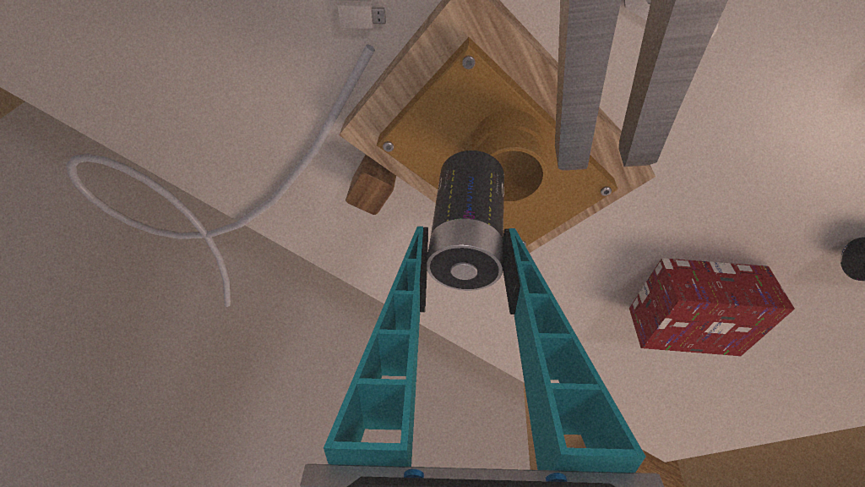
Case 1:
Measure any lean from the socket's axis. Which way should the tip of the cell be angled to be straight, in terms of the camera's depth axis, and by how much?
Away from the camera, 3.6°
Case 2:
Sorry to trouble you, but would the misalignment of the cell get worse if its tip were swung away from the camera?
No
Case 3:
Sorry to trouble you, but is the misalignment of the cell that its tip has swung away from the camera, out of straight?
No
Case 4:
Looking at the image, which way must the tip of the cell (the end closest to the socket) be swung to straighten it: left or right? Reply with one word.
left
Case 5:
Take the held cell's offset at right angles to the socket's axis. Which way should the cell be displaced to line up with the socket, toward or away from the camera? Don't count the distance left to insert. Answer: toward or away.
away
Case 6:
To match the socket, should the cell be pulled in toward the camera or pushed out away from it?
Pushed out
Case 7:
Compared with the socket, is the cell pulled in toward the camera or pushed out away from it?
Pulled in
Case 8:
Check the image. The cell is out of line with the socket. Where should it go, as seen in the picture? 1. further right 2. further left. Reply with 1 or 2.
1
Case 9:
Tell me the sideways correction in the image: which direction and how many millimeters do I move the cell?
Right, 20.2 mm
